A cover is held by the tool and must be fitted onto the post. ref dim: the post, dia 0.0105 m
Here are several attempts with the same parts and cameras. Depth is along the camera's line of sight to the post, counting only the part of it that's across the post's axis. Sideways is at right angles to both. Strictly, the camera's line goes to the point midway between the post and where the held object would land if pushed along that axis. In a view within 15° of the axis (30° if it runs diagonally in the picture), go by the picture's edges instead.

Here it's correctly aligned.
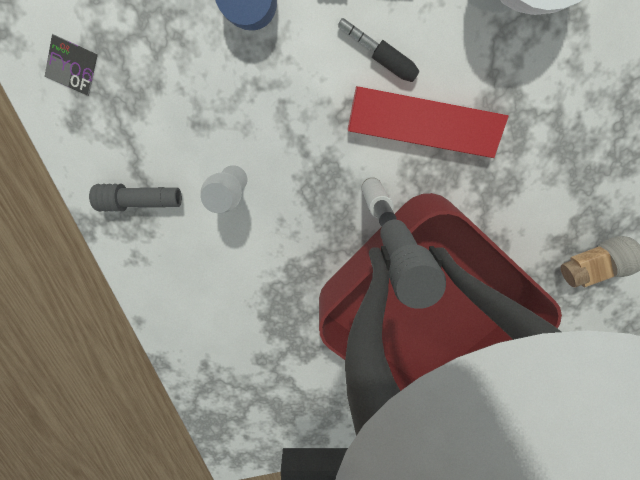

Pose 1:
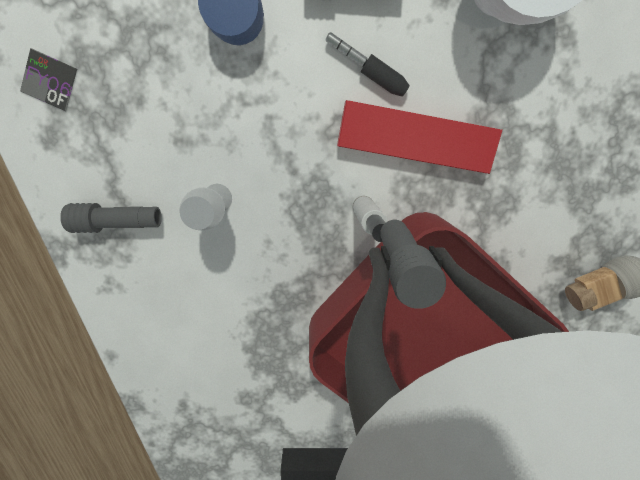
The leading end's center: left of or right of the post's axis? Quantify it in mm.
6.4 mm right

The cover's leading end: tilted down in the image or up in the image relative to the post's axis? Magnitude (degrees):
6° up

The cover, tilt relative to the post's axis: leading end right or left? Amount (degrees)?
1° right
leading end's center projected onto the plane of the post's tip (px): [393, 231]
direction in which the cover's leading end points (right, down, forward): [0.00, -0.37, 0.93]

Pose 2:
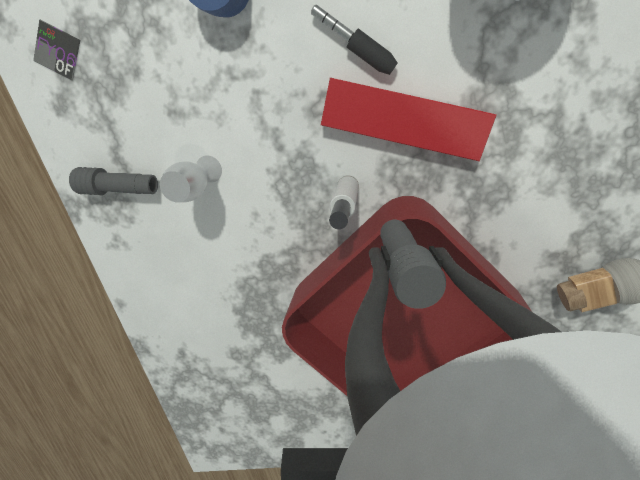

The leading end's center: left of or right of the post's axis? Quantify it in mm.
30.5 mm right

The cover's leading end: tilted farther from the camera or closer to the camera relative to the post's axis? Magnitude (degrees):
0°

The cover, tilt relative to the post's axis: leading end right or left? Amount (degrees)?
8° left
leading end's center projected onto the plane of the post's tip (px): [393, 231]
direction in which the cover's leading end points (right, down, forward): [0.00, -0.37, 0.93]

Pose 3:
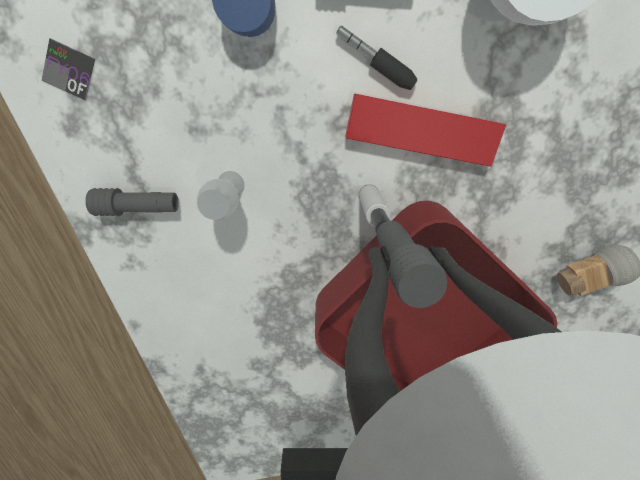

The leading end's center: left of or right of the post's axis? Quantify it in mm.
2.0 mm right

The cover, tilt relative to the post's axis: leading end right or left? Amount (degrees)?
3° left
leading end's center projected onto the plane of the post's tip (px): [384, 222]
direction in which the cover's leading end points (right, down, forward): [-0.04, -0.36, 0.93]

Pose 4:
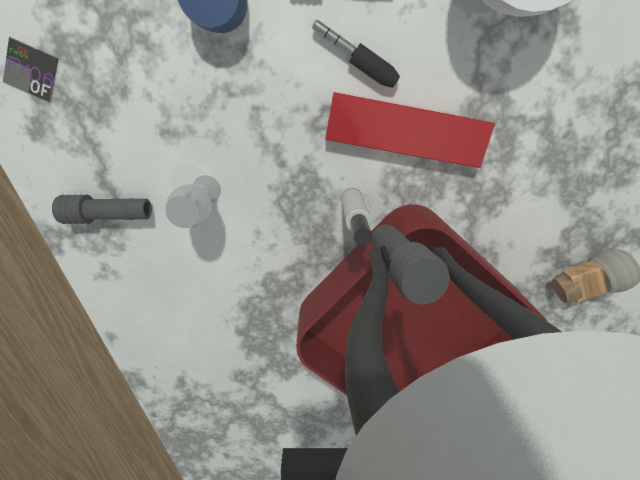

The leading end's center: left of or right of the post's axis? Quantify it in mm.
11.2 mm right

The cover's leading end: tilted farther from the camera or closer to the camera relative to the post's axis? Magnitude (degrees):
3° farther

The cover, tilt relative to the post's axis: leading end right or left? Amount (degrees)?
7° left
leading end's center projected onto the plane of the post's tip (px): [384, 236]
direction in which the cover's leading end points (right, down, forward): [-0.10, -0.29, 0.95]

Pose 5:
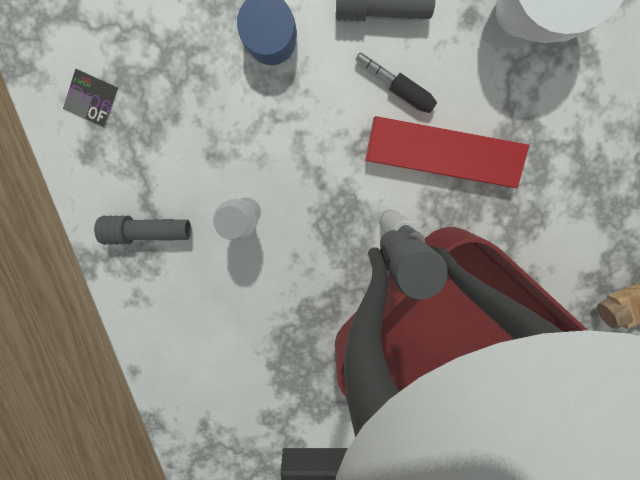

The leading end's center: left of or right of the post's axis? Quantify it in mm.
12.2 mm left

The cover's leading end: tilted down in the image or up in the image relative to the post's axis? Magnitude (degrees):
0°

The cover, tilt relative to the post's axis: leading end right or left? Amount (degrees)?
0°
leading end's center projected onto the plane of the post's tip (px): [393, 243]
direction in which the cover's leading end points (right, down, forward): [0.00, -0.20, 0.98]

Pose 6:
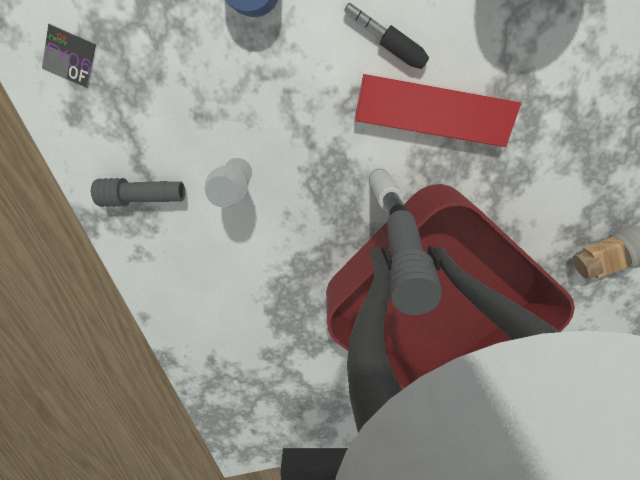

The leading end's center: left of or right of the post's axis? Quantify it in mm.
1.3 mm left

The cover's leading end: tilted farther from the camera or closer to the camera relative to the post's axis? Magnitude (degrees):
5° closer

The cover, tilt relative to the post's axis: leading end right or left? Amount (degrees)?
8° right
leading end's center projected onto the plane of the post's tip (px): [395, 212]
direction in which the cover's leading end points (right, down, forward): [0.08, -0.53, 0.85]

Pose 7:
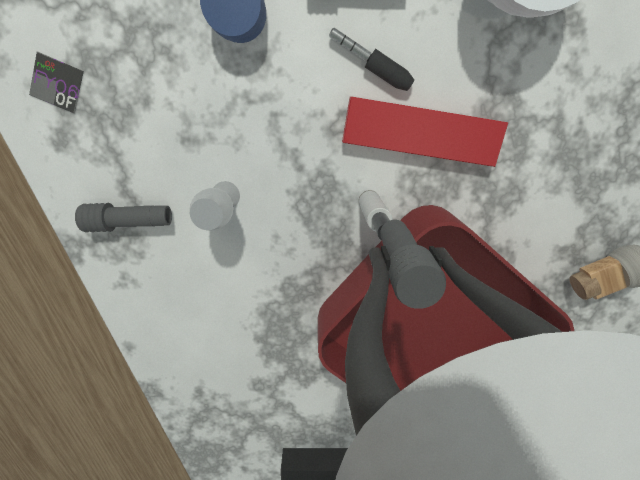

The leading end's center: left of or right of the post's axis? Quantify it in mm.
3.5 mm right

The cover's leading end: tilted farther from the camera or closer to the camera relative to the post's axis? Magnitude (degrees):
2° closer

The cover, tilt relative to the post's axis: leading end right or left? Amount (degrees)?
2° right
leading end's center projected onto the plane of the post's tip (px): [391, 229]
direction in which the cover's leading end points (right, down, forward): [0.00, -0.37, 0.93]
